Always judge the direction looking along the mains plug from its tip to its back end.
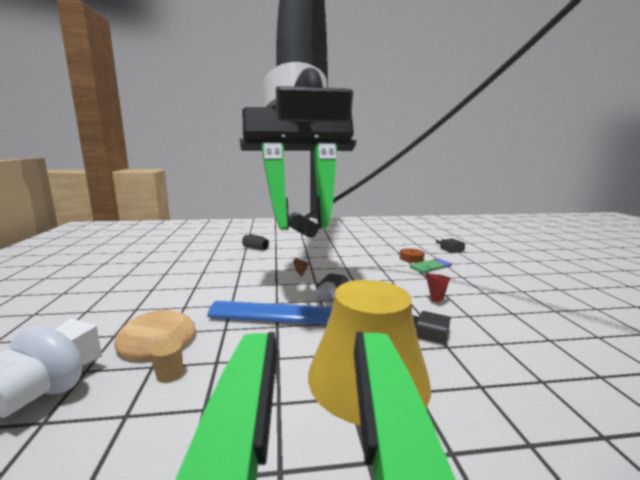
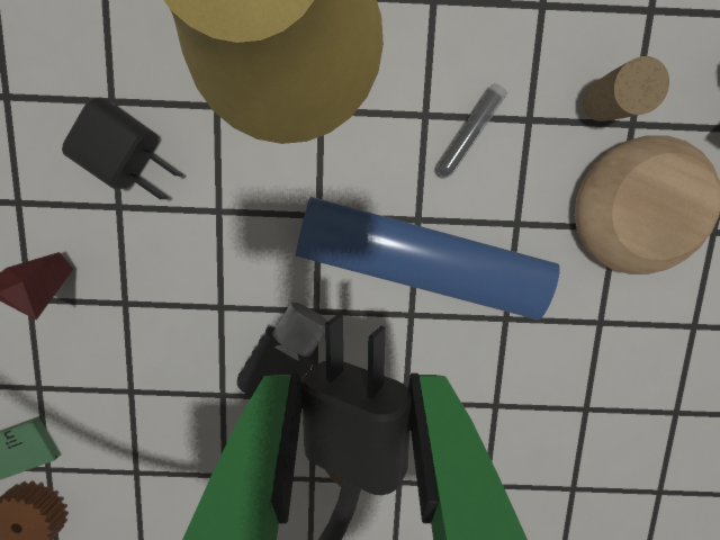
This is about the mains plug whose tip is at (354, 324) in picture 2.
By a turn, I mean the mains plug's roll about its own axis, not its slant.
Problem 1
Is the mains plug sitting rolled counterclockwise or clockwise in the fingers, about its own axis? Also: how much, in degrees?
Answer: 31 degrees clockwise

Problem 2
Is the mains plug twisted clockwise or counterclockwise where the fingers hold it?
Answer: clockwise
